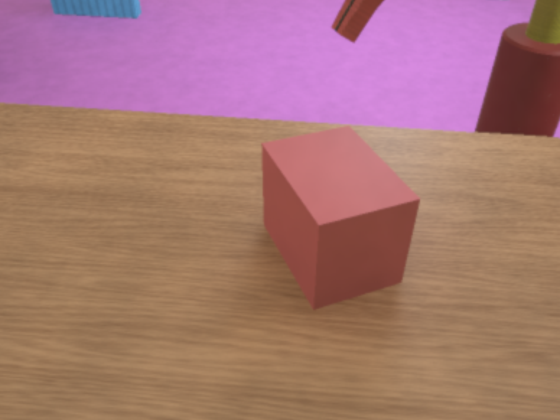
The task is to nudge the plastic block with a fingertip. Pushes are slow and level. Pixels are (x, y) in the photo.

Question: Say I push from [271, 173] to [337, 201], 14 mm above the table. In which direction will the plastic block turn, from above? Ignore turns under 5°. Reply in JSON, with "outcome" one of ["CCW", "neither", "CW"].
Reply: {"outcome": "CW"}
